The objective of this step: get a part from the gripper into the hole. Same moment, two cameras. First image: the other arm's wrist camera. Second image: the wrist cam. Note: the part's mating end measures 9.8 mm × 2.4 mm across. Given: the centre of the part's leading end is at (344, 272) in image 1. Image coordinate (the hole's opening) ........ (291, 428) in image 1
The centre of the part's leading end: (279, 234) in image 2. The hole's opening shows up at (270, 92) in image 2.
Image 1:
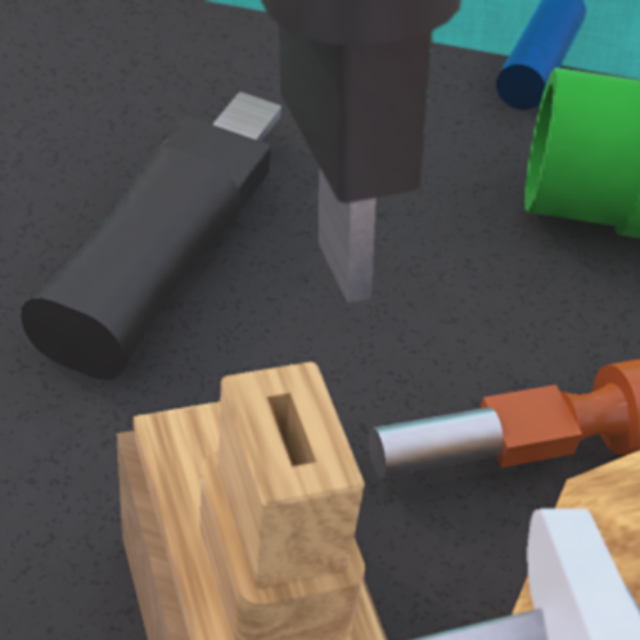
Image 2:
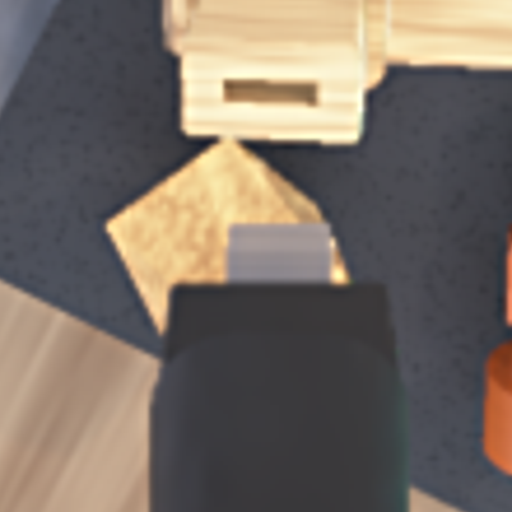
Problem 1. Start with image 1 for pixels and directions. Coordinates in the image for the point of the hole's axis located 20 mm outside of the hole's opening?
(306, 300)

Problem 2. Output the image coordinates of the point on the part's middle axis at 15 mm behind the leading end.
(347, 143)

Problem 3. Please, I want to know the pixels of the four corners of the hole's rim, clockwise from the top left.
(266, 396), (290, 392), (316, 462), (291, 467)

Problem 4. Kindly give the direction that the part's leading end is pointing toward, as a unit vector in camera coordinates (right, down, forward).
[0.02, 0.67, 0.74]

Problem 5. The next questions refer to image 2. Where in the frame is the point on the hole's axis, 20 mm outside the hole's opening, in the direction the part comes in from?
(248, 188)

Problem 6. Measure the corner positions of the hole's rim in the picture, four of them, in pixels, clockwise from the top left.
(222, 78), (318, 82), (318, 106), (222, 102)

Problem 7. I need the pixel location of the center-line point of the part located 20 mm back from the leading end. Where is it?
(279, 347)

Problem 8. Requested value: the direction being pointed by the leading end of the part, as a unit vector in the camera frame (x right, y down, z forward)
[0.00, -0.30, 0.95]

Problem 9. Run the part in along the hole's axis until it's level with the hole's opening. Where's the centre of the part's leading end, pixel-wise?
(297, 134)

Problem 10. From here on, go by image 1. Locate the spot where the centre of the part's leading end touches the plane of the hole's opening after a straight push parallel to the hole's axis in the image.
(325, 402)

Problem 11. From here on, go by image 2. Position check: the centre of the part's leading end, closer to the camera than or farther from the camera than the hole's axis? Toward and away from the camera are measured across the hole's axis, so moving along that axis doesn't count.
Farther

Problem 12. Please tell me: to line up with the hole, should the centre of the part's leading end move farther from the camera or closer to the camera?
Closer

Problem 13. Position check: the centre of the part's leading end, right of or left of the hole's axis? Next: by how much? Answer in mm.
4 mm right

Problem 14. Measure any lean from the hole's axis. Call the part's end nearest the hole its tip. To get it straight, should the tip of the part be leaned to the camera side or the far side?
Lean it 4° to the camera side.

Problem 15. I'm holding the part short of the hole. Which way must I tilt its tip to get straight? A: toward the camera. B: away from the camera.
A

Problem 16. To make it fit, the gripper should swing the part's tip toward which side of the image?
Right

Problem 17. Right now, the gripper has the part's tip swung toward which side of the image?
Left

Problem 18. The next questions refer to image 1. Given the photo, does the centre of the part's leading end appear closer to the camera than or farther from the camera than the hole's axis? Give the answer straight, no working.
Farther

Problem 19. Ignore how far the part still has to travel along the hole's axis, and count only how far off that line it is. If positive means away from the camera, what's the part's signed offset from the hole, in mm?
+5 mm

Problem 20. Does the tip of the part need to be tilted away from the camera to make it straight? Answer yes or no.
yes

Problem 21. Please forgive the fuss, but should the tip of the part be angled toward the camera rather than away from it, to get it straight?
No
